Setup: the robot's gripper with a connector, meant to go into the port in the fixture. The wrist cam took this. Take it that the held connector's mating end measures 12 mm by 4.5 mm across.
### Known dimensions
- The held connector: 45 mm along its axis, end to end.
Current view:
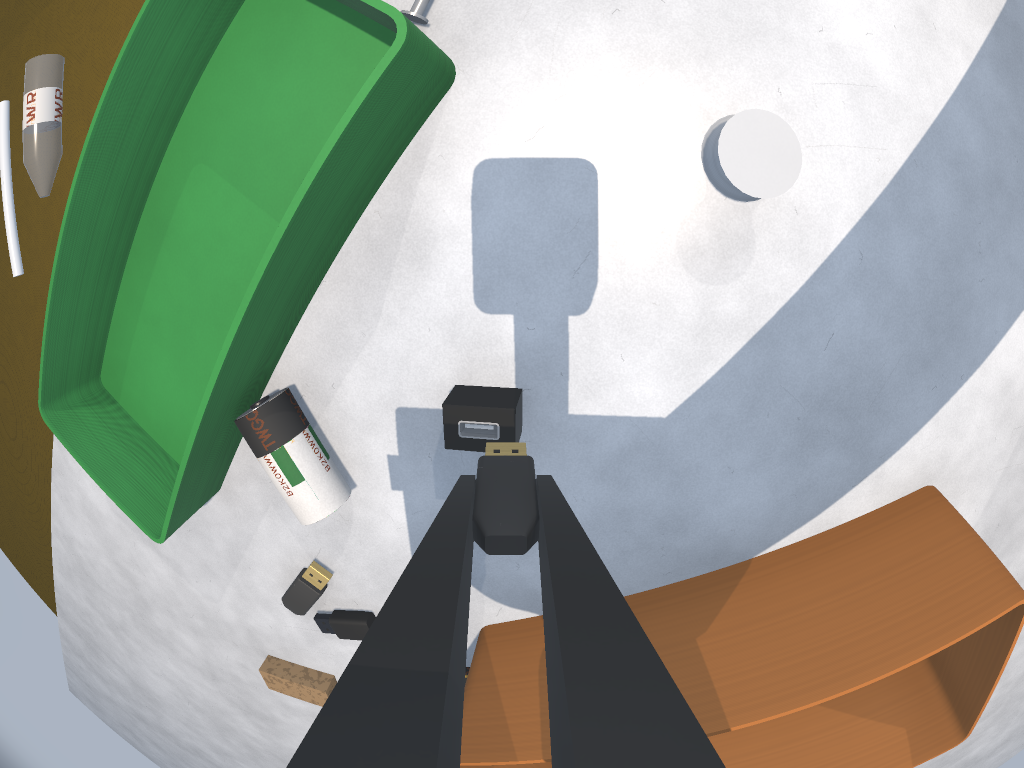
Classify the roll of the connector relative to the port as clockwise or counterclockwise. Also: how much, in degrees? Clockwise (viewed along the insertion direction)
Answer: Clockwise, 0.2 degrees
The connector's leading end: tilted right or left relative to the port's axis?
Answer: Left
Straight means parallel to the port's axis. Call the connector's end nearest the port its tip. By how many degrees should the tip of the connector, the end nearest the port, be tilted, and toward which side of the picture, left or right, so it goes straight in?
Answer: 8.5° to the right
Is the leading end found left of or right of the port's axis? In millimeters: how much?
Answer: Right, 10.0 mm
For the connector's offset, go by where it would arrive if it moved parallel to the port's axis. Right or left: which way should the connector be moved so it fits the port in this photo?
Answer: left
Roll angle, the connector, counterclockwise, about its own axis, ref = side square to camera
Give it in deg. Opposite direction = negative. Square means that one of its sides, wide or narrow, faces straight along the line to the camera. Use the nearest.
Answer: 0.0
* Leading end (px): [505, 448]
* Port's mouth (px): [478, 430]
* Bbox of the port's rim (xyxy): [459, 422, 497, 438]
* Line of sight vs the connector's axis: 28.9 degrees
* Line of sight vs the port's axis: 29.2 degrees
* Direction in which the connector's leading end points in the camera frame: [0.00, -0.37, 0.93]
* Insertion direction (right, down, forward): [0.16, -0.37, 0.92]
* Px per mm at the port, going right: 3.1
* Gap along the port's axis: 10.5 mm
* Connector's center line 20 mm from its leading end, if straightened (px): [494, 484]
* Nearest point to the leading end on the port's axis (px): [471, 445]
